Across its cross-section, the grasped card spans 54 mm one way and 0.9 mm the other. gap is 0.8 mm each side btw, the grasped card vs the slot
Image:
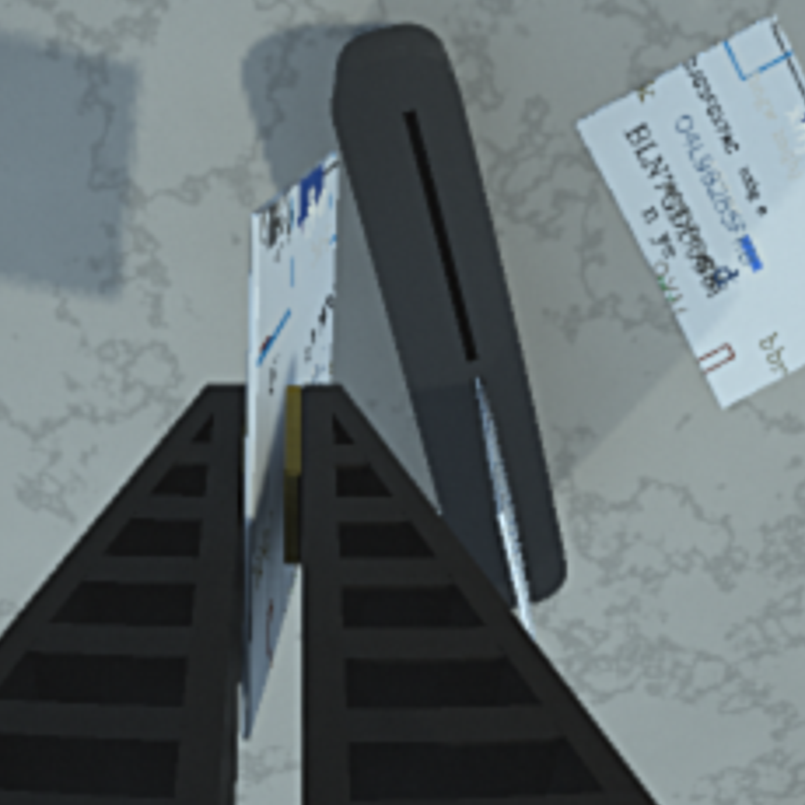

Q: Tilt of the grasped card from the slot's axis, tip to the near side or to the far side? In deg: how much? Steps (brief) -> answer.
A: Tip at (330, 314)
50 mm back along its center line: (294, 397)
If it were straight, that would be at (317, 471)
The difference has a component of 71.3 px to the near side
At about 7.0 px/mm, that's 71.3 / 7.0 = 10.2 mm
Its tail end leans asin(10.2 / 50) = 12° that way, so its tip points to the far side
Answer: 12 degrees to the far side

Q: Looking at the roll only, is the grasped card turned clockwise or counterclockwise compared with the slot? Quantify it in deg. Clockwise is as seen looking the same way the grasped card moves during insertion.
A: 17 degrees clockwise

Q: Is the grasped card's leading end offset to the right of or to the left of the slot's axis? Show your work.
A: Tip at (330, 314), slot at (442, 241)
Gap along the axis ≈ 46.8 mm
Pushed straight in, it lands at (337, 222)
Its miss has a component of 104.7 px left
Scale that way ≈ 4.96 px/mm
Offset = 104.7 / 4.96 = 21.1 mm
Answer: Left

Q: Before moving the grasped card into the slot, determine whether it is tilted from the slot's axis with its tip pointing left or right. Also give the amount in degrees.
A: 3 degrees right

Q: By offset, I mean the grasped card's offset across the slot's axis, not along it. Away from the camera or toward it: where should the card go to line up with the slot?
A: Away from it

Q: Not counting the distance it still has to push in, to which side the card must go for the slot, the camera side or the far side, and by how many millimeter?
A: To the far side, 5.2 mm.
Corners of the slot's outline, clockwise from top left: (402, 113), (415, 109), (478, 359), (466, 362)
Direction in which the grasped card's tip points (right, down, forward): [0.13, -0.22, 0.97]
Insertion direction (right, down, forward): [0.07, -0.41, 0.91]
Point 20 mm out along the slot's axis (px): (449, 277)
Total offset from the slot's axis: 21.8 mm
